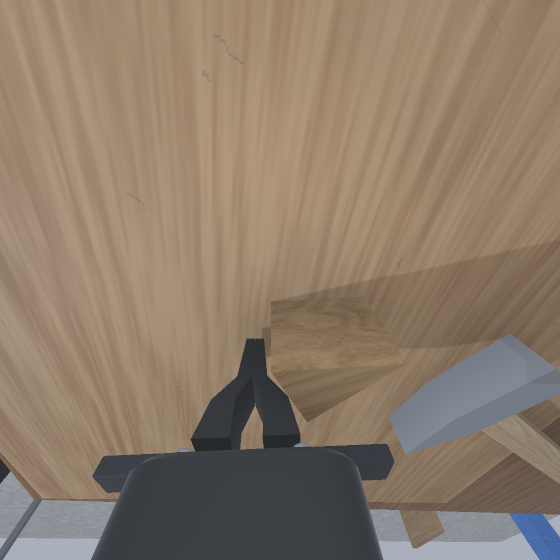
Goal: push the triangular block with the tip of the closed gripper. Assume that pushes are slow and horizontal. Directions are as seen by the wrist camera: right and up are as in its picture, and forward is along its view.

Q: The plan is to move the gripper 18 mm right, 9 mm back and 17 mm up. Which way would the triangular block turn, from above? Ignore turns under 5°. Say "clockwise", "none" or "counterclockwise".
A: clockwise

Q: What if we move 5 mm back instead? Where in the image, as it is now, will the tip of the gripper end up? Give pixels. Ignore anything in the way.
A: [255, 357]

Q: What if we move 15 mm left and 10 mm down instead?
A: [229, 371]
